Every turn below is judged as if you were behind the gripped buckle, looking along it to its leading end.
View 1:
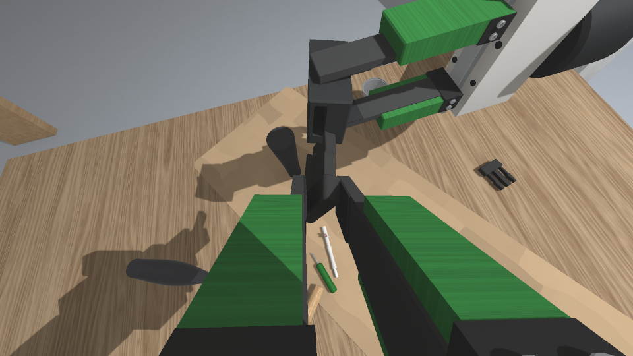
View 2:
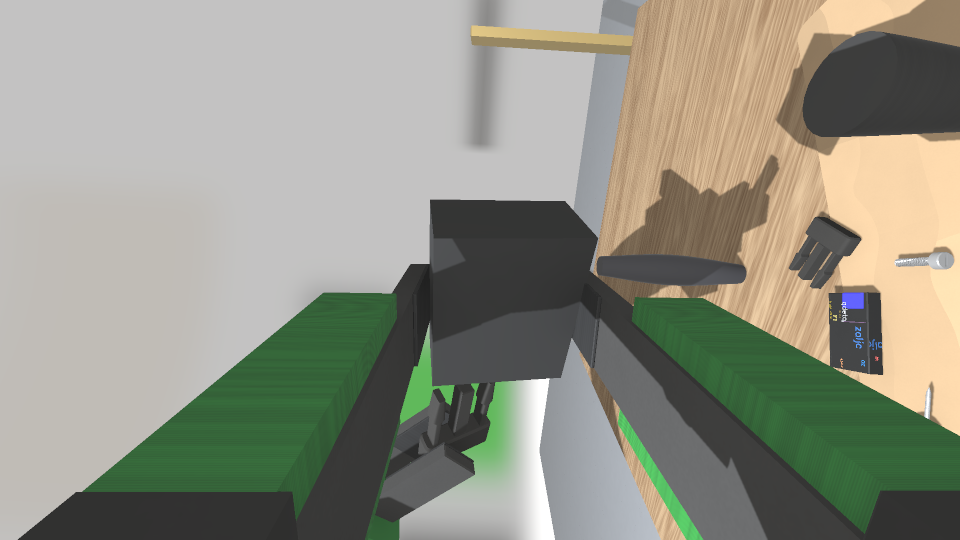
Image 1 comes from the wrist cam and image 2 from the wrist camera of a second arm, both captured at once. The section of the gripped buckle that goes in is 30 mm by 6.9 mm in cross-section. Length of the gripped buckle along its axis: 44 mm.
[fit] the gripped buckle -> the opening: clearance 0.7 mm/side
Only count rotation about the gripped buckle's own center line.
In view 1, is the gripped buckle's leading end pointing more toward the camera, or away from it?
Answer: Away

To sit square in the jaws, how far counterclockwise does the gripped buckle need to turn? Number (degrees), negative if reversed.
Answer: 22
